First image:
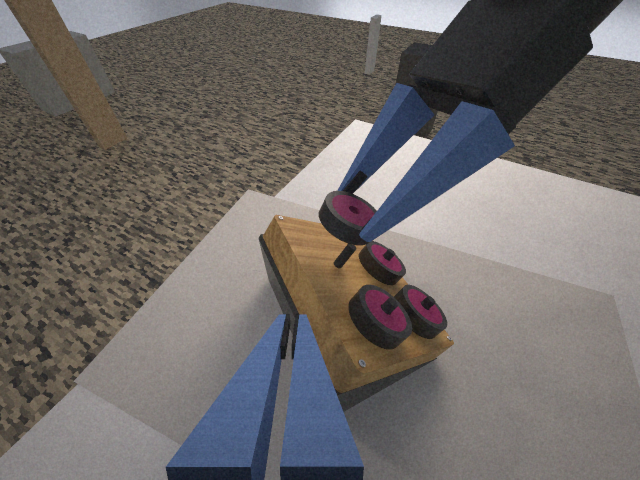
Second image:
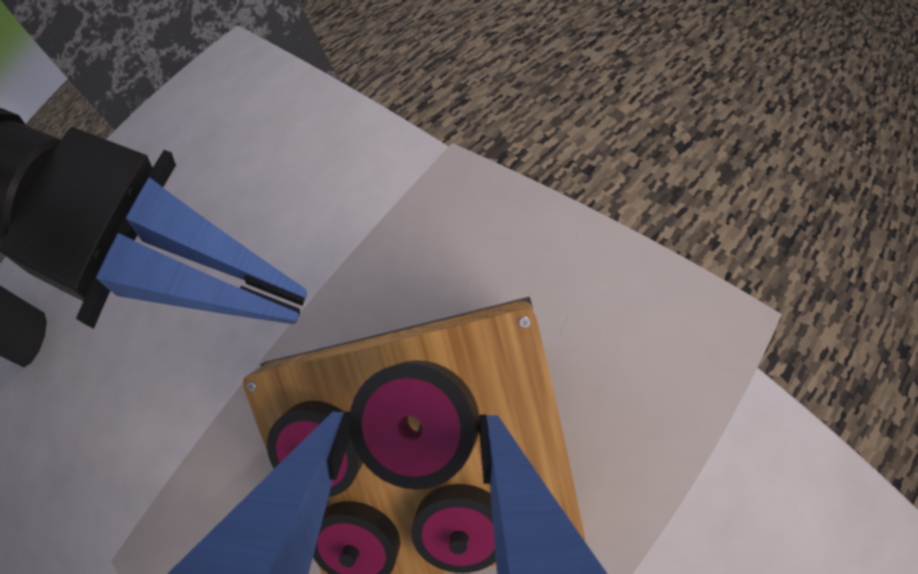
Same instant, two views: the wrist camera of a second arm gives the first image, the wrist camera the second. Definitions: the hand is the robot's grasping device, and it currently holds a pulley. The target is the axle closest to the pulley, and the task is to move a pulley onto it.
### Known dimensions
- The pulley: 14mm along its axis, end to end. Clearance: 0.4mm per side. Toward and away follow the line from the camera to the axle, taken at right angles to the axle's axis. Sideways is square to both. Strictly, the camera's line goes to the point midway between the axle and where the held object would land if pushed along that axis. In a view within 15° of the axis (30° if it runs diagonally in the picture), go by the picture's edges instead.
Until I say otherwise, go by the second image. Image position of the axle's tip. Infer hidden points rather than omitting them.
(422, 443)

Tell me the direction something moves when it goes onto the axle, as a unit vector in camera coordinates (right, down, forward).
[0.07, -0.13, 0.99]

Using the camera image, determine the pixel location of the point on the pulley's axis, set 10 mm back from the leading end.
(412, 425)

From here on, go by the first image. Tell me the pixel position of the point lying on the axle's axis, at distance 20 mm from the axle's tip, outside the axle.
(367, 227)

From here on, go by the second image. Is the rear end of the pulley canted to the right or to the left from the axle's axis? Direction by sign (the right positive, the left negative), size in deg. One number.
-8

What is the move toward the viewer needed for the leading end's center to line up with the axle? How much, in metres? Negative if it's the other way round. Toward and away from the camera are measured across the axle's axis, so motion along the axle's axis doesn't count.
-0.0167

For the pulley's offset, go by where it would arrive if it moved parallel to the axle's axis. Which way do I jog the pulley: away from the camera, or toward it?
away

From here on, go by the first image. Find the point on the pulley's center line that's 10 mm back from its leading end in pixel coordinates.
(351, 214)

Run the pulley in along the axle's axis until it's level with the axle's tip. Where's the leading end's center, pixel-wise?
(335, 239)

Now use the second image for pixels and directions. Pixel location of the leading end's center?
(419, 420)

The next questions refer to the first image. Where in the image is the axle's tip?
(352, 246)

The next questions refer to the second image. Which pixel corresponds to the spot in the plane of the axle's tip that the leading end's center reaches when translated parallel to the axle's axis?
(425, 405)

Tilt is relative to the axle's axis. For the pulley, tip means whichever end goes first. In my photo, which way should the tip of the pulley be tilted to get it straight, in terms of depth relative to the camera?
Toward the camera

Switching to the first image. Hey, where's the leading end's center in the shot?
(346, 224)
